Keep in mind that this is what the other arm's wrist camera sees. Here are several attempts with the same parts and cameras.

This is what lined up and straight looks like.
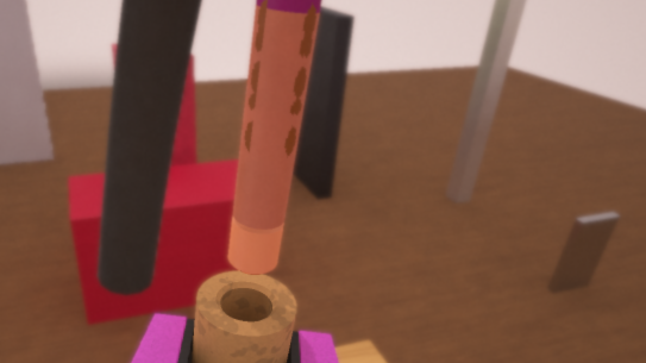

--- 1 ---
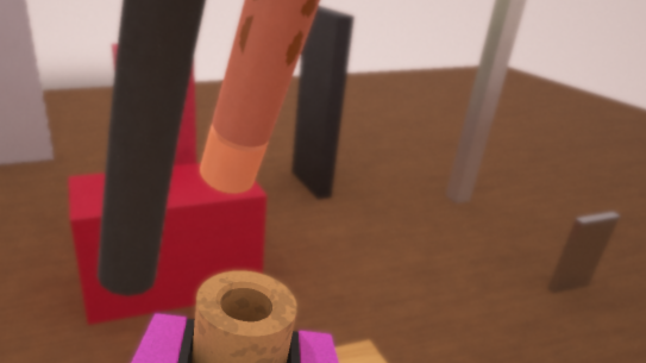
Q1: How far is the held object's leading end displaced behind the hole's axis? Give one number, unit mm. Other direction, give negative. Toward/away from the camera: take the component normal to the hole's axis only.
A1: -1.3
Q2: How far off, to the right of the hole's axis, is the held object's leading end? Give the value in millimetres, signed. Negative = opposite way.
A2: -7.1
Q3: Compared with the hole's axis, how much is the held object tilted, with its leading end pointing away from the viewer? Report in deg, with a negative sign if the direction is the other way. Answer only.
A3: 12.4
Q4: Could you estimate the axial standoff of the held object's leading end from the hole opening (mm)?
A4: 29.0 mm

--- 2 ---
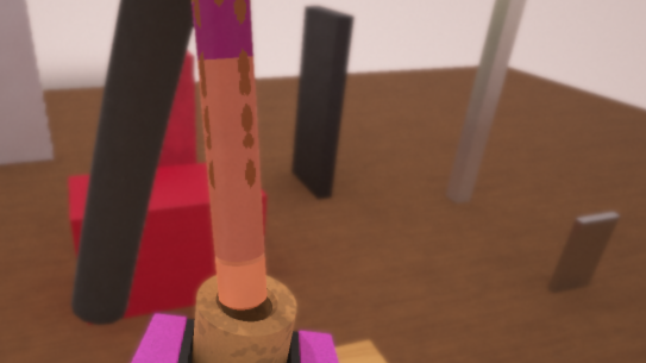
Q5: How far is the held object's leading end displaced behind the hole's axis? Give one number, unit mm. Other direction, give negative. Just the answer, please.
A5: -1.5
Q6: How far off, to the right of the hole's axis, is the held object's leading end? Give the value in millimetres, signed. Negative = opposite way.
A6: -0.8
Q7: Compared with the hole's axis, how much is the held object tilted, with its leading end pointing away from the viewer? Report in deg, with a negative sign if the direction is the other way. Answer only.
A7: -9.7
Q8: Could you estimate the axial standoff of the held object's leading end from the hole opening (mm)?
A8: 1.2 mm

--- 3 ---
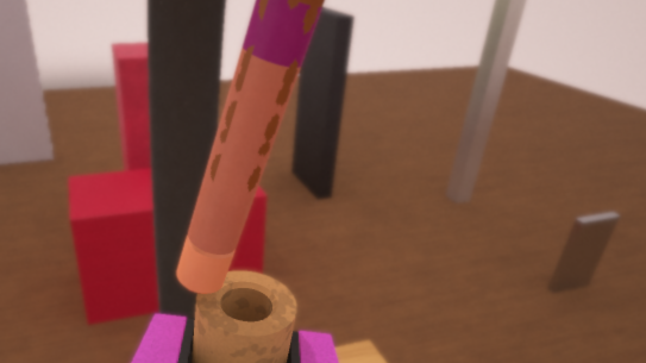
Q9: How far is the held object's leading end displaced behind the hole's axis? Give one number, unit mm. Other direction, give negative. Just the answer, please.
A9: 0.7
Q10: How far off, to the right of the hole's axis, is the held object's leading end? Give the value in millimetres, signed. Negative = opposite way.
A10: -10.7
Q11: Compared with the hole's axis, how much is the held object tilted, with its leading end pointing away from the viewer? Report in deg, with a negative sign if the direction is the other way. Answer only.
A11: 1.8
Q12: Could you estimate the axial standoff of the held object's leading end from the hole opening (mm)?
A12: 3.5 mm
